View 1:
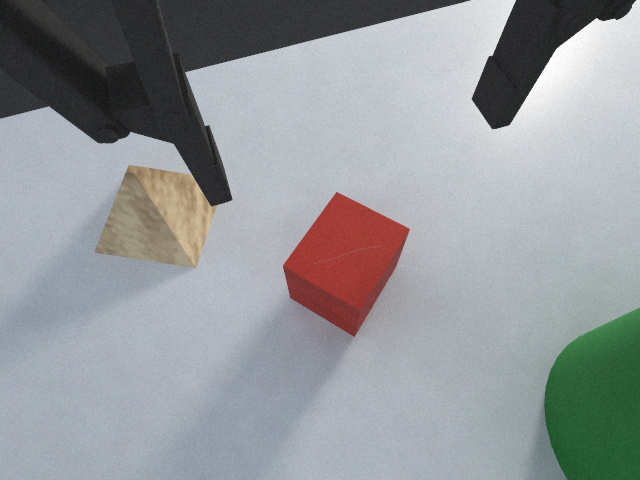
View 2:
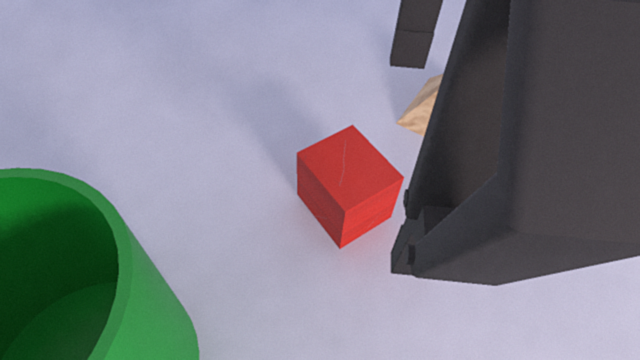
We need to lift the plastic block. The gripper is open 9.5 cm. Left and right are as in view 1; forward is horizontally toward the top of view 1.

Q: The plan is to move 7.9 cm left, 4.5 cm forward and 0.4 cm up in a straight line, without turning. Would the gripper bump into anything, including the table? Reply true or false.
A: false
